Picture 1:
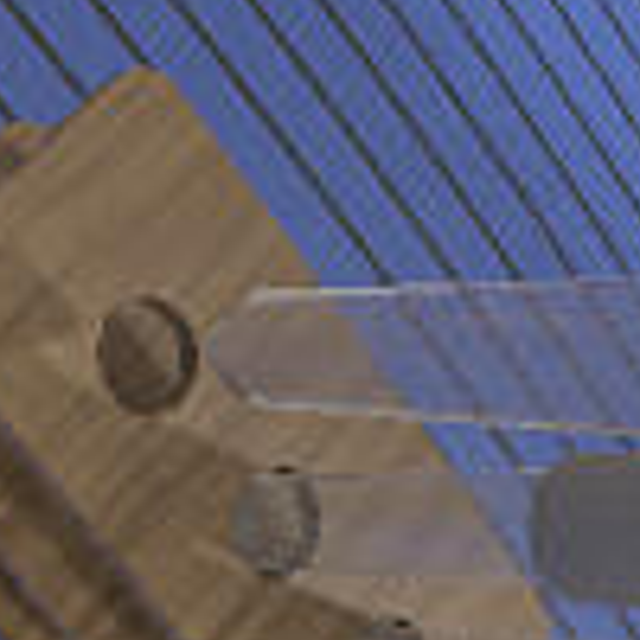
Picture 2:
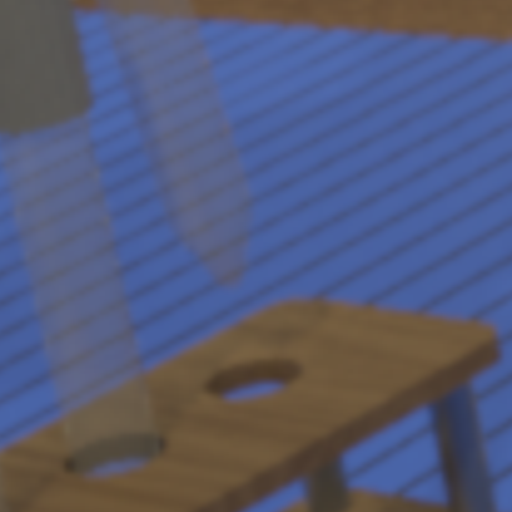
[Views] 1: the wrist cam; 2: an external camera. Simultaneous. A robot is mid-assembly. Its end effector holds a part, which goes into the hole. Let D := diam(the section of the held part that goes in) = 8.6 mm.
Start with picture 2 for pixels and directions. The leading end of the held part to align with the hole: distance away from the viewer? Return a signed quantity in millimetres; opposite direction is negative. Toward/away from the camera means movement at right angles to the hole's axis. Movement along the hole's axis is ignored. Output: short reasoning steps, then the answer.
Picture 2: leading end at (233, 285), hole at (253, 377)
Picture 1: leading end at (214, 347), hole at (148, 356)
Let g be the gap along the axis, d the offset away from picture 2's camera, and s the offset to the right in picture 2
s ≈ -0.1 mm
In picture 2 it looks 9.7 mm out along the axis: 0.94 g + 0.35 d = 9.7
In picture 1 it looks 5.3 mm out along the axis: 0.54 g - 0.84 d + 0.1 s = 5.3
Solving: g = 10.2 mm, d = 0.3 mm
=> -0.3
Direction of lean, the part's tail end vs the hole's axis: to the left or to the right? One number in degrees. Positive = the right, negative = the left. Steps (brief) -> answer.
Leading end at (233, 285)
30 mm back along its center line: (147, 10)
If it were straight, that would be at (174, 9)
The difference has a component of 27.4 px to the left
At about 10.08 px/mm, that's 27.4 / 10.08 = 2.7 mm
Its tail end leans asin(2.7 / 30) = 5° that way, so its leading end points to the right
=> -5
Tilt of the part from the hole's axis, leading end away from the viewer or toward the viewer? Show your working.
Leading end at (233, 285)
30 mm back along its center line: (147, 10)
If it were straight, that would be at (174, 9)
The difference has a component of 5.7 px away from the viewer
At about 2.6 px/mm, that's 5.7 / 2.6 = 2.2 mm
Its tail end leans asin(2.2 / 30) = 4° that way, so its leading end points toward the viewer
=> toward
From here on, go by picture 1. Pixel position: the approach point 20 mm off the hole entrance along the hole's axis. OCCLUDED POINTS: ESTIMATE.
(291, 336)
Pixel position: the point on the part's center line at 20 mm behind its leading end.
(361, 351)
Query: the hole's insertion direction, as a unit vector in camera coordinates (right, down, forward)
[-0.47, 0.08, 0.88]
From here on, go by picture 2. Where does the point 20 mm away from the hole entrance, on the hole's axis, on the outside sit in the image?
(215, 197)
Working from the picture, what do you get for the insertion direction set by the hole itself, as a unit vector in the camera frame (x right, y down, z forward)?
[0.16, 0.95, 0.28]
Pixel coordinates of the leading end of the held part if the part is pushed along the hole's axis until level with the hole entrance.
(252, 377)
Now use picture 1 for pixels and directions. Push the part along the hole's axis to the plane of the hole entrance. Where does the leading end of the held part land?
(146, 357)
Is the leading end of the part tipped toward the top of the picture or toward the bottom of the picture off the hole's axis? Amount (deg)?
5° up
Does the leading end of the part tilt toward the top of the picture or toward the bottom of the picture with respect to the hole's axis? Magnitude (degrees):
5° up
